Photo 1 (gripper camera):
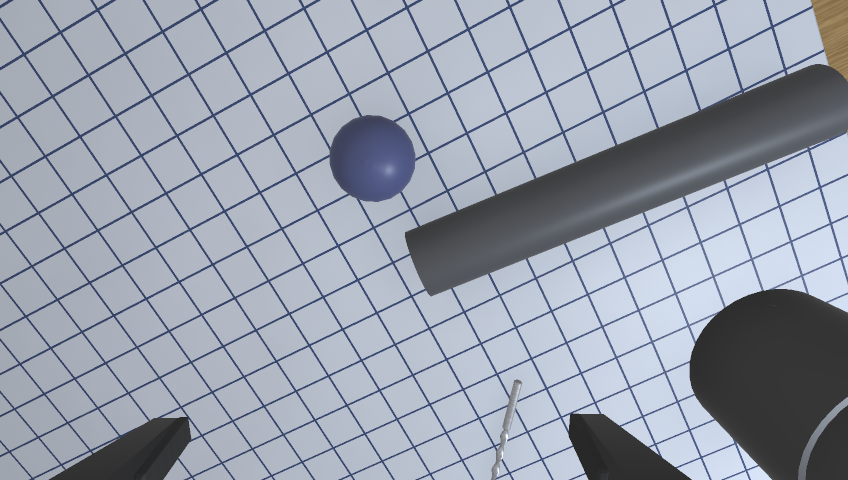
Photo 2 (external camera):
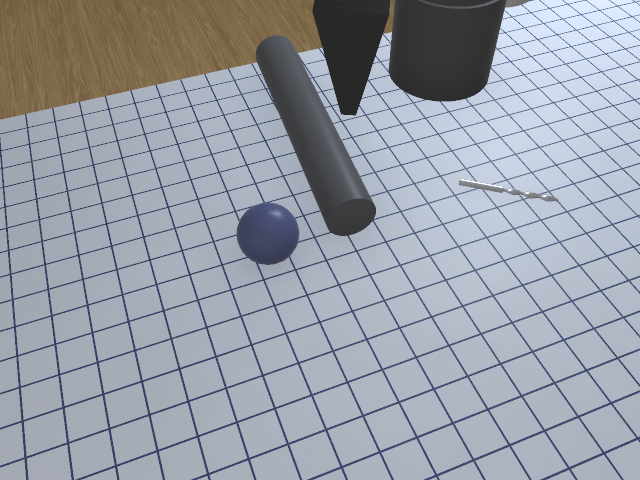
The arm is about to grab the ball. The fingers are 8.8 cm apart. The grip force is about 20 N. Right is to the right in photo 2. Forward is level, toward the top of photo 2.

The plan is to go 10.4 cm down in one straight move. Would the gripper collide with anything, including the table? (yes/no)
no
